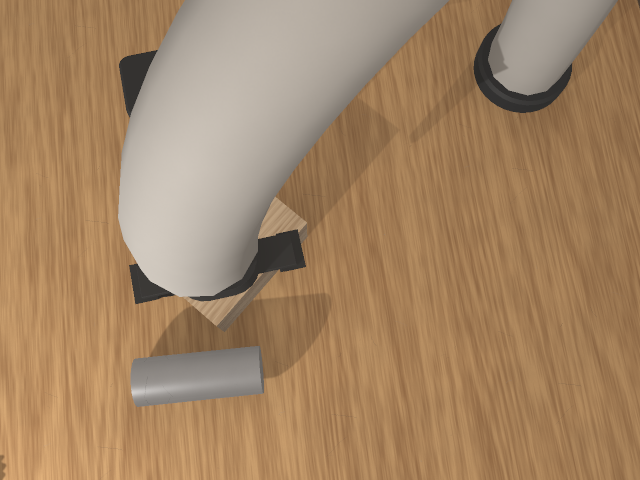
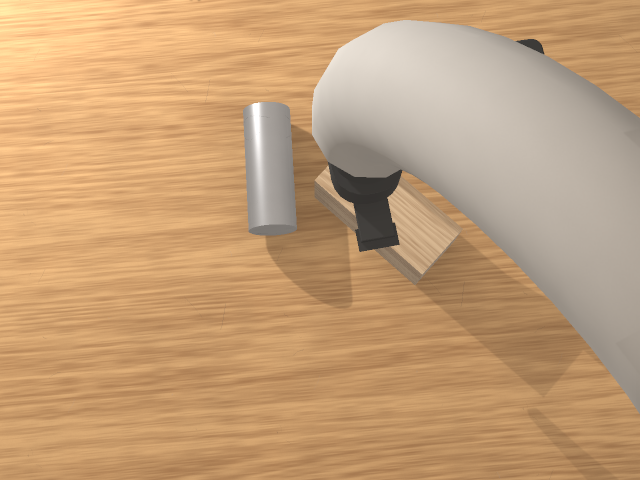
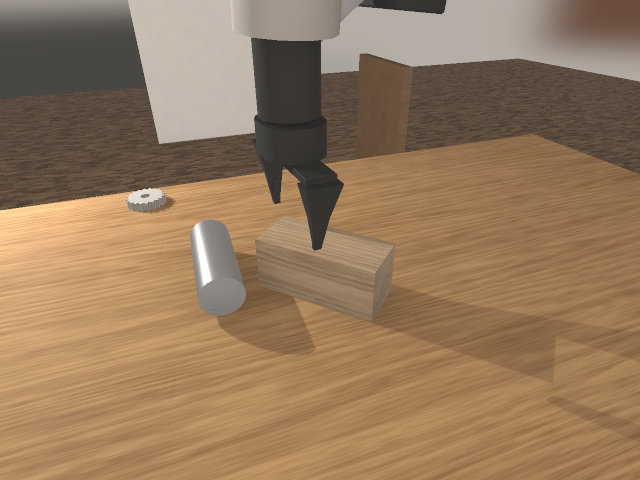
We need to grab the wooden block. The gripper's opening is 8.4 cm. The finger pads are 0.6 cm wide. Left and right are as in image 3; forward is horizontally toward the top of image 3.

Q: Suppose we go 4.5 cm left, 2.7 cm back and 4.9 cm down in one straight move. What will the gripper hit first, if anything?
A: The solid steel rod
